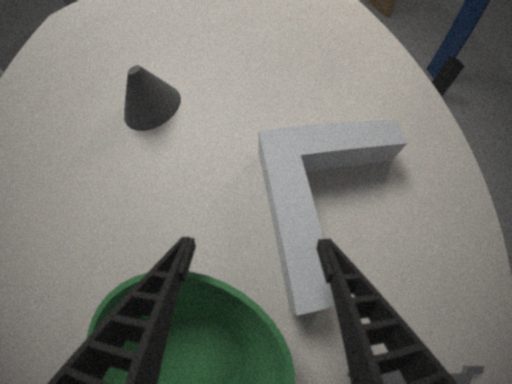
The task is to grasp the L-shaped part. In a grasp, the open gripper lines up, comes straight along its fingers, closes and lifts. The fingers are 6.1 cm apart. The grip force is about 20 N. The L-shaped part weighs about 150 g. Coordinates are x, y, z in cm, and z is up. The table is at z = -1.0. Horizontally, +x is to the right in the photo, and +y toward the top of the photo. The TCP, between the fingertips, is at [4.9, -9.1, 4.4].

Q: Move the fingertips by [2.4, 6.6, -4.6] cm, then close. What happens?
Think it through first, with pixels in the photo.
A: Open fingertips: [247, 169] and [324, 170]
Their height above the table: 0.7 cm
Way in: clear.
The fingers overlap it by 3.9 cm from their tips.
Width at the pads: 2.9 cm
Once gripped, the pads press on it about 10° from head-on.
Weight: about 150 g
Center of mass: [320, 181]
The pads can hold that.
Answer: It's held firmly, and lifts cleanly.

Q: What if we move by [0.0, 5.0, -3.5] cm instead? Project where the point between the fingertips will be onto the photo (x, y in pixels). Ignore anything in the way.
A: [255, 181]

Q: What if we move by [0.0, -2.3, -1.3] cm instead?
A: [256, 289]

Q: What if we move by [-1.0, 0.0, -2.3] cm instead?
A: [238, 250]

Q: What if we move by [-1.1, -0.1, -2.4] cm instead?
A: [237, 251]

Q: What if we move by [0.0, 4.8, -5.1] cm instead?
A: [255, 193]

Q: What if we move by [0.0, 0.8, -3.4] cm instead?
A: [256, 241]

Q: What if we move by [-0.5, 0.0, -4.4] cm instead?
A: [248, 255]
